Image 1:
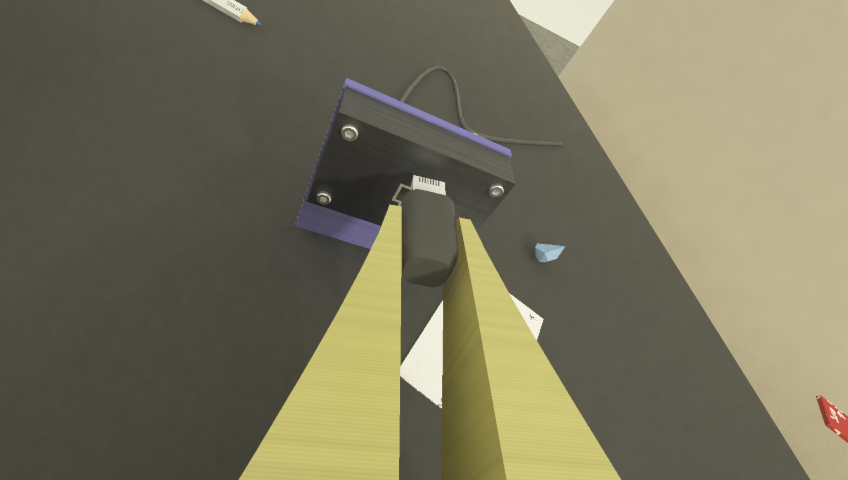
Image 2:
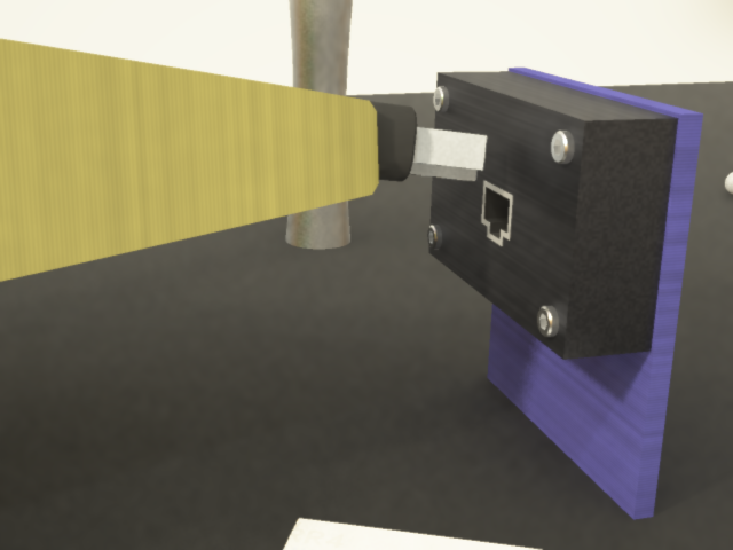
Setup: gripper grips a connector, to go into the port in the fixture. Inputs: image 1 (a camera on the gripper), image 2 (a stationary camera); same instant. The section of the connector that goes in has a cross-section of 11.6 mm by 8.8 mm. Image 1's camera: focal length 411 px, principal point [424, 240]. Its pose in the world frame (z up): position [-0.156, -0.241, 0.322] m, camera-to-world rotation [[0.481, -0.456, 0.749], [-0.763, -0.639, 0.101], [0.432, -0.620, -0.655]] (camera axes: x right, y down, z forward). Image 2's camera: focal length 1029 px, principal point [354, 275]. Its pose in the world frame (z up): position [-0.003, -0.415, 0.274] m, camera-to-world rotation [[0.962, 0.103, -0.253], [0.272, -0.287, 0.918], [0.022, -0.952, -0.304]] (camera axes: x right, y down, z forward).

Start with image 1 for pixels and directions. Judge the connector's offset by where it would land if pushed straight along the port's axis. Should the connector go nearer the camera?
No
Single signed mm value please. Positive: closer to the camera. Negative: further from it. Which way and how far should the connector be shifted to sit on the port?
-10.6
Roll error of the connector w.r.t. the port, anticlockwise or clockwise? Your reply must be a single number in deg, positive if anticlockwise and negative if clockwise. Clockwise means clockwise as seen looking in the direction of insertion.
11.3
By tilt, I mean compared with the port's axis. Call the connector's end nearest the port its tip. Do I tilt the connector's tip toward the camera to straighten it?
Yes.
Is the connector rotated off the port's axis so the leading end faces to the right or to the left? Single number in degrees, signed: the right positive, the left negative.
0.9
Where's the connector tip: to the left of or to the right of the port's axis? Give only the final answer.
Right
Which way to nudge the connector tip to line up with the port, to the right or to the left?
Left
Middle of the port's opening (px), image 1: [412, 197]
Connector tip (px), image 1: [427, 186]
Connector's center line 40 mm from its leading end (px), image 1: [425, 256]
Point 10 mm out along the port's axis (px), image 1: [412, 215]
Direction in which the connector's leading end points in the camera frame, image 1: [0.01, -0.61, 0.79]
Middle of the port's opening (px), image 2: [496, 209]
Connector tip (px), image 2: [475, 153]
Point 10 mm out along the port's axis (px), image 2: [450, 211]
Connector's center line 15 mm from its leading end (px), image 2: [403, 144]
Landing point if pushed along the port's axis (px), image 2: [501, 152]
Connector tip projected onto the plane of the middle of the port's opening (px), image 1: [426, 176]
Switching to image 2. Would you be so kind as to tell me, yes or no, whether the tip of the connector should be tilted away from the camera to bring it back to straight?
Yes
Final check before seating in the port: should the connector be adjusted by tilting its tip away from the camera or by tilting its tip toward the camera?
It should be adjusted by tilting its tip 2.6° away from the camera.
